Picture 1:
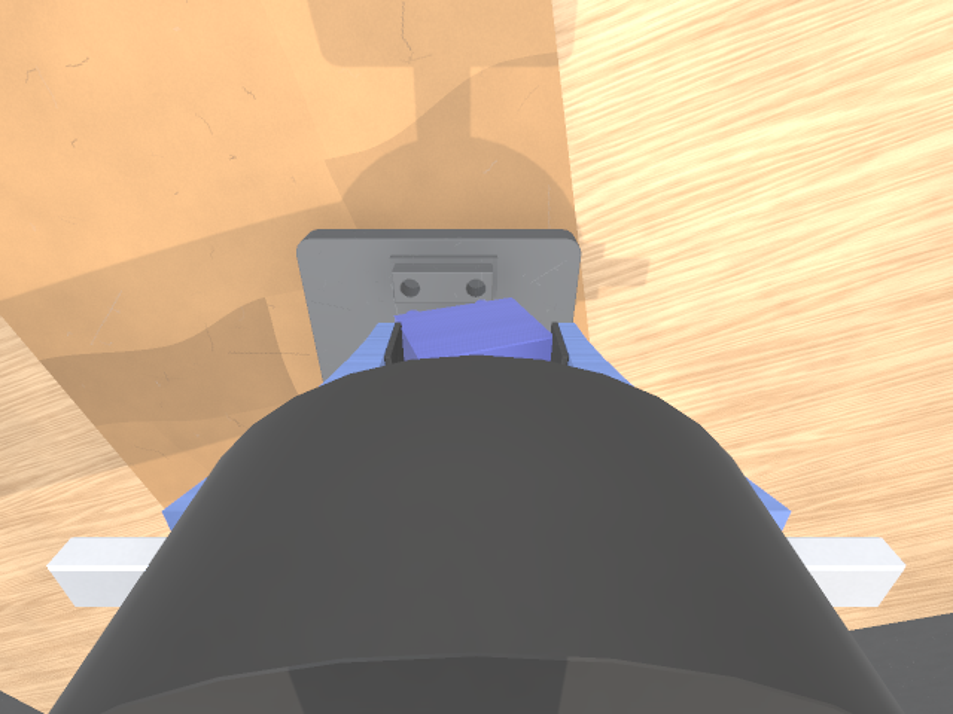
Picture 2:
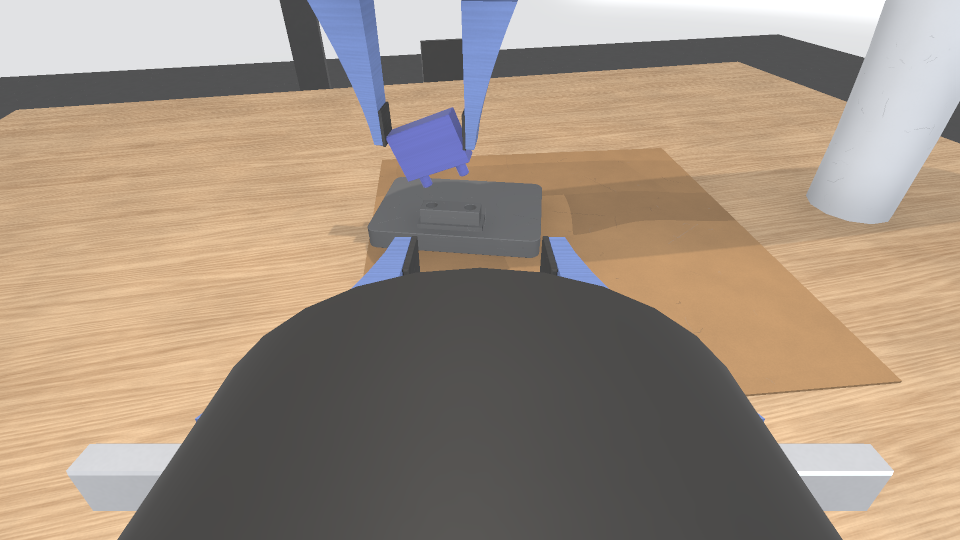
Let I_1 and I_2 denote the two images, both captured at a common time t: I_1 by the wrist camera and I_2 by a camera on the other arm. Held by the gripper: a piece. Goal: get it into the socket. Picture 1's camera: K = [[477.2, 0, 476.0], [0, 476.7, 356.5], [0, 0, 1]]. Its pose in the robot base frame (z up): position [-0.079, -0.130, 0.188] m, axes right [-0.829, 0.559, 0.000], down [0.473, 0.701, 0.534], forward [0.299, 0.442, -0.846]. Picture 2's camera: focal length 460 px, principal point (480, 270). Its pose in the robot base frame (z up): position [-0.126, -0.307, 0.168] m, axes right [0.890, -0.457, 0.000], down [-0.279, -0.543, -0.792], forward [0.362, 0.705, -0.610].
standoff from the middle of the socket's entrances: 17.0 mm
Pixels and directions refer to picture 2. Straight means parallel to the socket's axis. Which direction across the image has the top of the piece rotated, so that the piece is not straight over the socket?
Left
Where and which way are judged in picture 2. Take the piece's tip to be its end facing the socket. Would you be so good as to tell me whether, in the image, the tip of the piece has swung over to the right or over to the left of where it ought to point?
It has swung 21° over to the right.
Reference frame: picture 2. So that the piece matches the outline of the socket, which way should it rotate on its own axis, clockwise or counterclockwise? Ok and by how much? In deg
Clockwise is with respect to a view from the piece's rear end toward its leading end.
1° counterclockwise
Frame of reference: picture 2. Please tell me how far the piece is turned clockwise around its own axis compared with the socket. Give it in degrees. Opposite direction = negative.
1
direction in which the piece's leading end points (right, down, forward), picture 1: [-0.37, -0.49, 0.79]
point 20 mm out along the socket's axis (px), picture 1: (439, 313)
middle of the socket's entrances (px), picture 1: (442, 288)
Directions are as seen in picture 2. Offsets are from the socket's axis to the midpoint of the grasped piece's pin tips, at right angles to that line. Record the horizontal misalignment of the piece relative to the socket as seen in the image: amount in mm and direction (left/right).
2.1 mm left
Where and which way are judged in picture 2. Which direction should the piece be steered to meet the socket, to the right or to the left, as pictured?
It should be steered to the right.
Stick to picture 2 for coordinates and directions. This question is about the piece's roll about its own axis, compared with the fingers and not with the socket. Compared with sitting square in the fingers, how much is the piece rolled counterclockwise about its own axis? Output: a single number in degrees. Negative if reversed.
-1
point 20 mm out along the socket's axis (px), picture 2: (449, 176)
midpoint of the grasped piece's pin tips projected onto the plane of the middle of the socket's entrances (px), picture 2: (447, 204)
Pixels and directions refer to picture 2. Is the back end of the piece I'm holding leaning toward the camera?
No.
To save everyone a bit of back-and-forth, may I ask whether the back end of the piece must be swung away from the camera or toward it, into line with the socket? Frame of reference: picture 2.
Toward
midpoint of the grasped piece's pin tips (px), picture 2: (446, 180)
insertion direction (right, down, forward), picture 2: [0.00, 0.79, 0.61]
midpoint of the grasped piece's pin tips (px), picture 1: (446, 312)
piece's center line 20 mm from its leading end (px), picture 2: (432, 150)
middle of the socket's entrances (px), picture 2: (450, 205)
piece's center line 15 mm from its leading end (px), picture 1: (462, 332)
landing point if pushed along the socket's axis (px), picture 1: (449, 291)
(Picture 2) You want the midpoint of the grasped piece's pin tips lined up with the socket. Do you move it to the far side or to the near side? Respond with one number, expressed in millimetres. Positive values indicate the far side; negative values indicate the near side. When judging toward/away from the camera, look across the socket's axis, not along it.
-1.5
